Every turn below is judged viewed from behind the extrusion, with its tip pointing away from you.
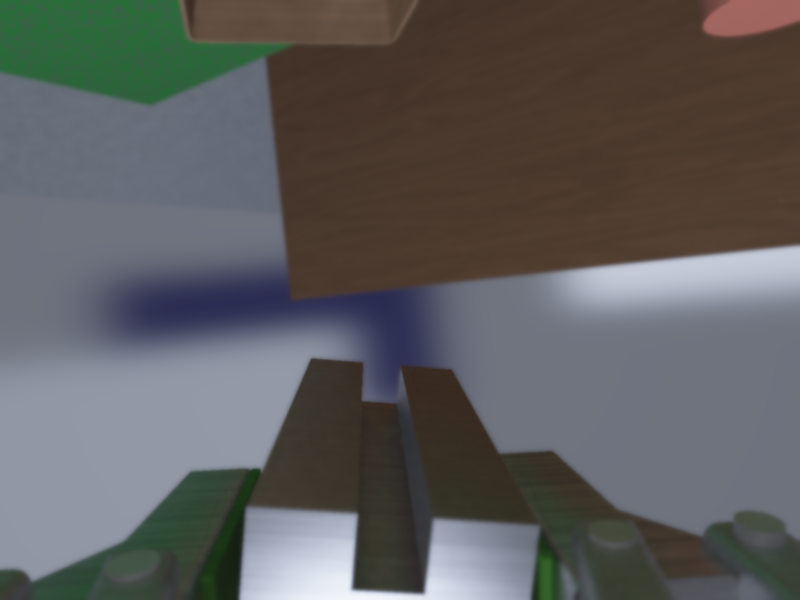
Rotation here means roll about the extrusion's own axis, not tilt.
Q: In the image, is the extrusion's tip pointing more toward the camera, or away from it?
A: away
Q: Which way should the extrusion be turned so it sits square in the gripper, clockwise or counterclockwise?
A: counterclockwise
